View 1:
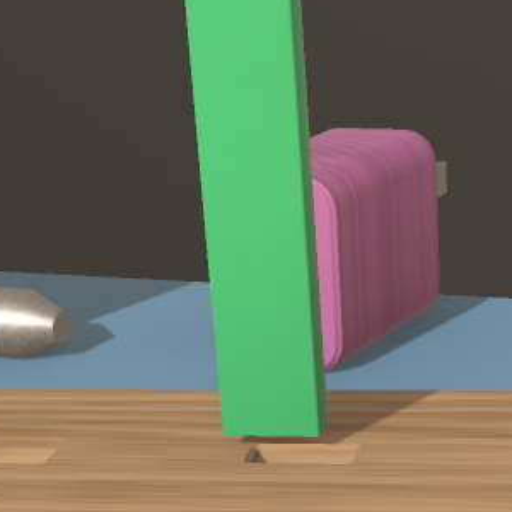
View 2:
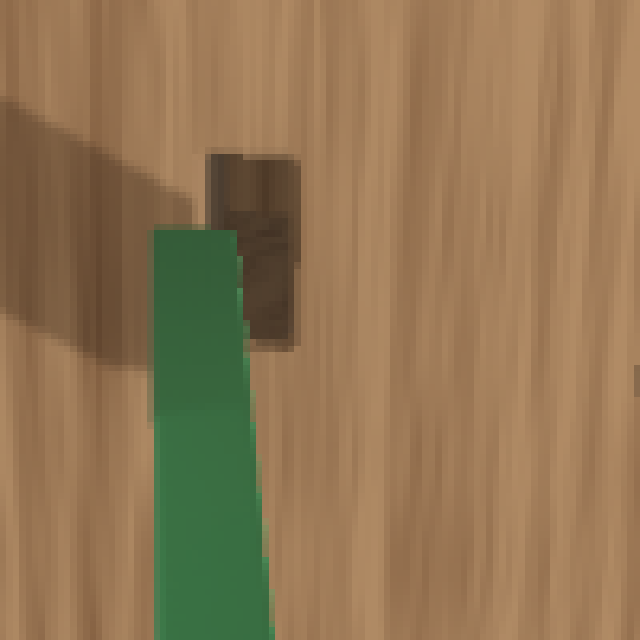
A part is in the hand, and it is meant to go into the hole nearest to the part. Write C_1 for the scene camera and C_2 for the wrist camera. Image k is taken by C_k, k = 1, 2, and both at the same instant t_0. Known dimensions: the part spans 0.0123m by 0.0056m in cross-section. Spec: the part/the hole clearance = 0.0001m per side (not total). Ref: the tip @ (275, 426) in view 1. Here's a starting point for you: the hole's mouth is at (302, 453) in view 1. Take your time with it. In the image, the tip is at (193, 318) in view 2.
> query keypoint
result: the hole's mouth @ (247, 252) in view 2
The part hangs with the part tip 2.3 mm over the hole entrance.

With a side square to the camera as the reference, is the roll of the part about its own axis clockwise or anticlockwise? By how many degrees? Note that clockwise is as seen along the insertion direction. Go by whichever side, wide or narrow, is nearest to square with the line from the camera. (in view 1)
14° clockwise
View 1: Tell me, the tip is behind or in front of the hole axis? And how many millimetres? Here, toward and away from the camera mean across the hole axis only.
4.2 mm behind
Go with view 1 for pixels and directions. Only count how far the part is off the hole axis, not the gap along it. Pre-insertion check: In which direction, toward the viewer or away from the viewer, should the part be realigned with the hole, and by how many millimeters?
Toward the viewer, 4.2 mm
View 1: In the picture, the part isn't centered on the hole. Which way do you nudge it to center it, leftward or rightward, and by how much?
Rightward, 3.1 mm
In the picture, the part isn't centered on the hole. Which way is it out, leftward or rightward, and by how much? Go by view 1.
Leftward, 3.1 mm
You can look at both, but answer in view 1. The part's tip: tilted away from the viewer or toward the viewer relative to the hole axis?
away
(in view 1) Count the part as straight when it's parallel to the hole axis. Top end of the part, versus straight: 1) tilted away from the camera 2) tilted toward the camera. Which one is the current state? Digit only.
2
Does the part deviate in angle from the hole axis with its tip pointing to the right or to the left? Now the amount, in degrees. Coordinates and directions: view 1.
1° right
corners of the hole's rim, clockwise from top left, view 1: (257, 444), (357, 446), (349, 462), (247, 461)
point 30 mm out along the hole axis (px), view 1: (289, 214)
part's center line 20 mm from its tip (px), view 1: (263, 275)
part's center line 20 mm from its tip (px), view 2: (199, 435)
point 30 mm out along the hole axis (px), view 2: (221, 426)
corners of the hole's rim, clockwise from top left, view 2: (203, 155), (292, 160), (289, 345), (203, 340)
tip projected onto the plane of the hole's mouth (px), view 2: (195, 307)
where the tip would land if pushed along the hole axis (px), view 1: (276, 443)
